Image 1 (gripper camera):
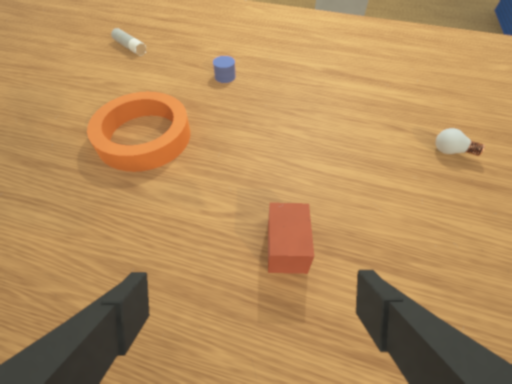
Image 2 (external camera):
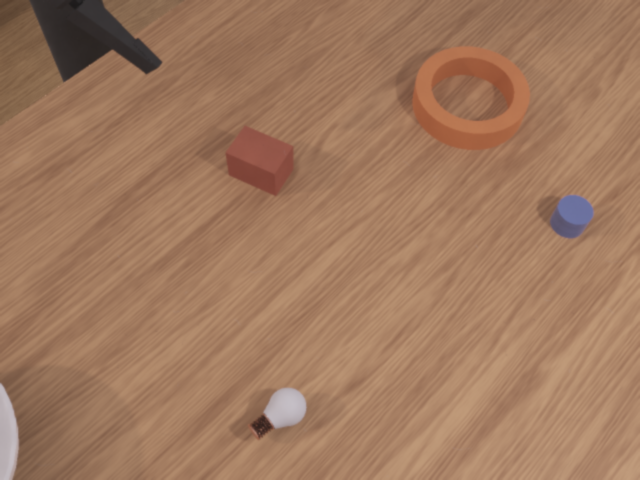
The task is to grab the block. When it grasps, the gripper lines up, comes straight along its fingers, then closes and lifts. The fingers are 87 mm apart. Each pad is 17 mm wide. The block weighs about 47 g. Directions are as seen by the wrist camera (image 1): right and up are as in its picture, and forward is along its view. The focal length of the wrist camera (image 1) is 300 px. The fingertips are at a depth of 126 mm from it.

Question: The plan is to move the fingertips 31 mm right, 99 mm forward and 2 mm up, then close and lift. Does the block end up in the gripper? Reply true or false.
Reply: true

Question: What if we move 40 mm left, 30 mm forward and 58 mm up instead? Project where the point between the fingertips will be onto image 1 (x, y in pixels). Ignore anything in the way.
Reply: (177, 163)

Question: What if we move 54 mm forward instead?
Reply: (253, 262)

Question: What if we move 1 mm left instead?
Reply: (249, 293)
